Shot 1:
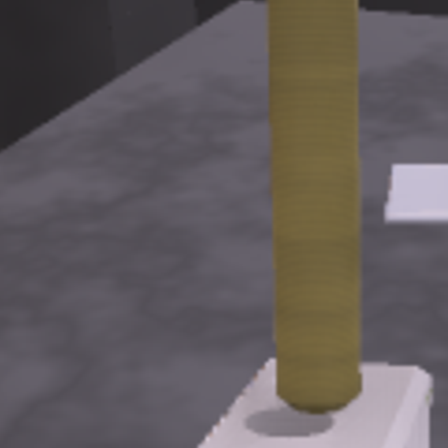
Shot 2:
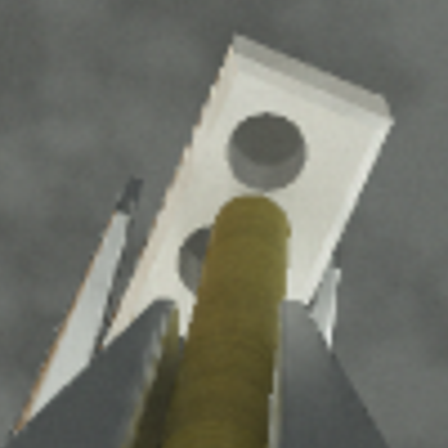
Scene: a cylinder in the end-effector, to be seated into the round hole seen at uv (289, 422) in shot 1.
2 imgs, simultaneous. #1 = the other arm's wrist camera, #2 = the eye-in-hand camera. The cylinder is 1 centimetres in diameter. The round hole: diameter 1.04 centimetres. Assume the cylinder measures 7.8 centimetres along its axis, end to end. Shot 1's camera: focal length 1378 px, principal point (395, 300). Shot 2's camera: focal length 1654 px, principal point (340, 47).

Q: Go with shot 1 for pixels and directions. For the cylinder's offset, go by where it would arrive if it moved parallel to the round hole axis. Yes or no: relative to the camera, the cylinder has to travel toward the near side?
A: Yes

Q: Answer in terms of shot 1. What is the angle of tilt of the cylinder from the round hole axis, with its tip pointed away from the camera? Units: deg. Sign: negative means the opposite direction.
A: 0.9

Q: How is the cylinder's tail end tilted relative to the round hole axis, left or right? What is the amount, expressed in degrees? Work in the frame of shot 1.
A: Left, 1.1°

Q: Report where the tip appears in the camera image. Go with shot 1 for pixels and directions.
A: (319, 404)

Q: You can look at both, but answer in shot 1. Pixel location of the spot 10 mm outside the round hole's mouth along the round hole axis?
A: (289, 337)

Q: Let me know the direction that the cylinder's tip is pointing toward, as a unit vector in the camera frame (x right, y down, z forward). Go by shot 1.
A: [0.00, 0.96, 0.26]

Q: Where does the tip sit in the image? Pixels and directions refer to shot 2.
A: (252, 228)

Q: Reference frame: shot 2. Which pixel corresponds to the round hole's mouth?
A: (216, 263)

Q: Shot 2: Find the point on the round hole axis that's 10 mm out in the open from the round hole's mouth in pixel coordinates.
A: (213, 286)

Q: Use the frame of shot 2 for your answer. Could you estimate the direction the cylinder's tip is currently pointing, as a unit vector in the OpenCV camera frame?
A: [-0.01, -0.17, 0.99]

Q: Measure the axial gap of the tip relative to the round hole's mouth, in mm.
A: 0.2 mm

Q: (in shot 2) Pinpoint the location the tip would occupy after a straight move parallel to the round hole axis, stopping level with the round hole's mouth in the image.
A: (252, 227)

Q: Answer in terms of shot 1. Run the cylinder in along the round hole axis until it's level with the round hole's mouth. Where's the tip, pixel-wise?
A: (319, 406)

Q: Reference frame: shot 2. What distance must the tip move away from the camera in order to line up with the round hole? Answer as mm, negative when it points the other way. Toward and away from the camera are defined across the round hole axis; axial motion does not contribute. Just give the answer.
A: 5.3

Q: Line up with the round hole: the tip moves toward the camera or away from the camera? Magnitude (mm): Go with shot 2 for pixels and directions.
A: Away, 5.3 mm
